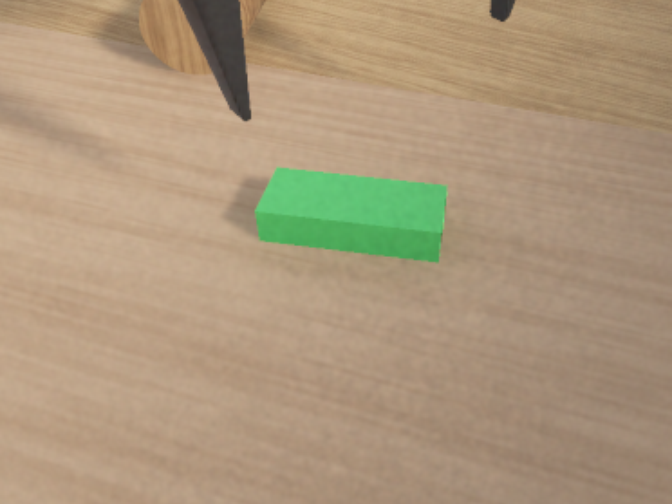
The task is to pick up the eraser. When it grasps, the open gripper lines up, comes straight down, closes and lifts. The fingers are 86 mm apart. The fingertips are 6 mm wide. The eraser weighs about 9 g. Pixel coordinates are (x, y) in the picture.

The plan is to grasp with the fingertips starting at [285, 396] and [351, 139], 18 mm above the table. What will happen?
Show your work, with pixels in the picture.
Way in: clear.
Between the pads: nothing. They close 7 mm short of it.
Answer: The fingers miss it, and close on air.
